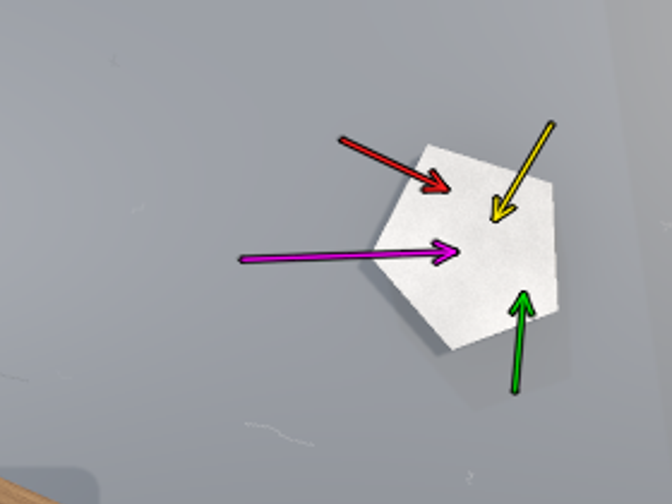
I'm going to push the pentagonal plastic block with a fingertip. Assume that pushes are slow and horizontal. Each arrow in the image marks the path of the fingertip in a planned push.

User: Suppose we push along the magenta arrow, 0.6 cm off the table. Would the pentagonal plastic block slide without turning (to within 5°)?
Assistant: Yes.

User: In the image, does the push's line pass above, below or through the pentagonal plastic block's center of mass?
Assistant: Through it

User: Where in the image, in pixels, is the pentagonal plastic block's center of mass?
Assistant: (474, 250)

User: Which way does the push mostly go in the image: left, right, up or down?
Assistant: right
